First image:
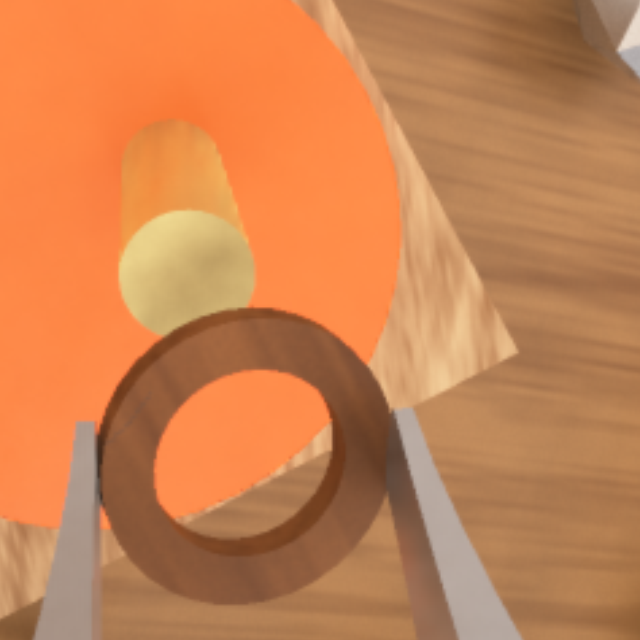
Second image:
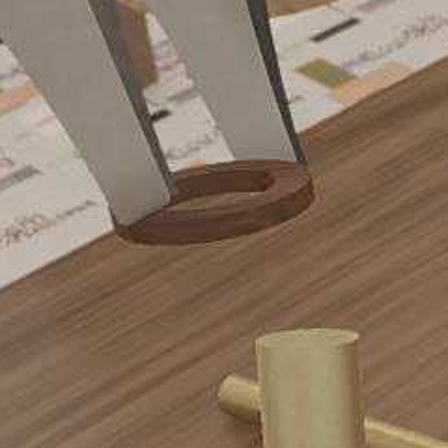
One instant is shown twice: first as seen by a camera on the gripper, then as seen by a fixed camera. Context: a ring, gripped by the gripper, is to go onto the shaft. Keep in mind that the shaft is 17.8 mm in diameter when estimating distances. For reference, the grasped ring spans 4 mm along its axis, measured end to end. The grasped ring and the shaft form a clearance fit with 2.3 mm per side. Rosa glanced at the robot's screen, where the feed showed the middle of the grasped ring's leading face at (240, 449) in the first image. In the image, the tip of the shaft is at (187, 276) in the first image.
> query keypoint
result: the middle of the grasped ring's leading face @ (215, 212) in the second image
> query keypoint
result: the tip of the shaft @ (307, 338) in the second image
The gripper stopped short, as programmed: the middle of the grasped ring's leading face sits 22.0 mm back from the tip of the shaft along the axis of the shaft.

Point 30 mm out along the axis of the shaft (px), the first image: (200, 362)
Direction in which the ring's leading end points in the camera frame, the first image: [-0.20, -0.18, 0.96]
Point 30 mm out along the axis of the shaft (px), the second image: (295, 165)
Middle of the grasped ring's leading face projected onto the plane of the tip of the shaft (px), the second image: (226, 338)
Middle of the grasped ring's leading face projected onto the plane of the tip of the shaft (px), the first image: (226, 375)
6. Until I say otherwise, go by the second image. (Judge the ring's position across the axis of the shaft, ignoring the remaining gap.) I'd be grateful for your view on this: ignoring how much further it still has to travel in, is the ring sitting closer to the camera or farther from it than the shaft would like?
farther
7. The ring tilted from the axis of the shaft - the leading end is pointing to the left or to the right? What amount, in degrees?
7.1° right
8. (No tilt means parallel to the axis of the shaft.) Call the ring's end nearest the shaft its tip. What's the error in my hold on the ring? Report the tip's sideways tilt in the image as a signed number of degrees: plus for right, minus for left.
7.1°
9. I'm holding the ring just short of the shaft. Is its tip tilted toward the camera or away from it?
Away from the camera.
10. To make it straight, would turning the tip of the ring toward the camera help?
Yes
